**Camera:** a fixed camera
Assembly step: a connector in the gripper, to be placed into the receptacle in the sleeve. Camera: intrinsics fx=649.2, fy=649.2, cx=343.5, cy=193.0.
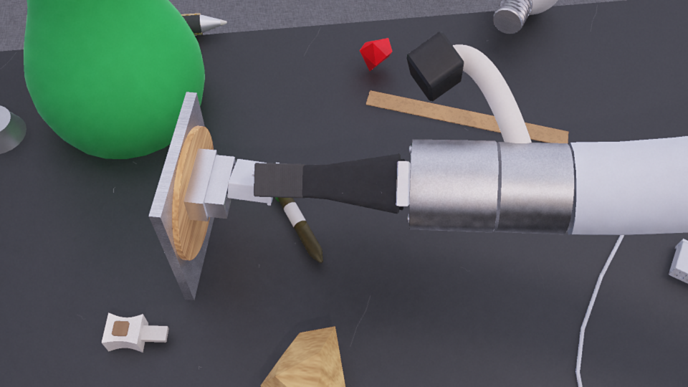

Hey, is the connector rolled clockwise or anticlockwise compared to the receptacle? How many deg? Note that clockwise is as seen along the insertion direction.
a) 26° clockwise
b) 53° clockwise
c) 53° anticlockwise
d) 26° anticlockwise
a
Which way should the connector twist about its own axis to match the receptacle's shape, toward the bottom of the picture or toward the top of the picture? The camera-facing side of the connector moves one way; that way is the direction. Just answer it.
Down
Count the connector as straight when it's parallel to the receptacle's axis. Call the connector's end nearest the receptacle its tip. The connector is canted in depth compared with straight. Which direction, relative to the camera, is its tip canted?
Toward the camera
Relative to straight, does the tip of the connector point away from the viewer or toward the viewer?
toward
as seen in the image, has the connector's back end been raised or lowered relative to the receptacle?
it's been lowered.
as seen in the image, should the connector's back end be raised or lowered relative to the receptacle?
it should be raised.
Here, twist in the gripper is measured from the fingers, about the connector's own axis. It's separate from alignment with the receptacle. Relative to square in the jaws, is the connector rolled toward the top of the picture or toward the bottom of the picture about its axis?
Down
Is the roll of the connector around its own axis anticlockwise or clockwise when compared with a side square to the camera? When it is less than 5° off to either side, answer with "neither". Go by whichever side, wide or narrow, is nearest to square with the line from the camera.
Anticlockwise
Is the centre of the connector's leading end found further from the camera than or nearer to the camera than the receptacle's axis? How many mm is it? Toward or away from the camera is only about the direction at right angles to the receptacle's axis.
Unclear from this view: probably between 7.0 mm nearer and 5.0 mm further. I'd look again from closer, or from another side.
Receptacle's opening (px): [230, 187]
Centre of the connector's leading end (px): [232, 177]
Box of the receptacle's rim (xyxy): [224, 162, 236, 213]
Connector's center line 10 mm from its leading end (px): [249, 180]
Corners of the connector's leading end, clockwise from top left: [237, 158], [236, 173], [227, 198], [228, 182]
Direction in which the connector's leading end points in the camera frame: [-0.99, -0.13, -0.02]
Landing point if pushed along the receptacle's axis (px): [231, 177]
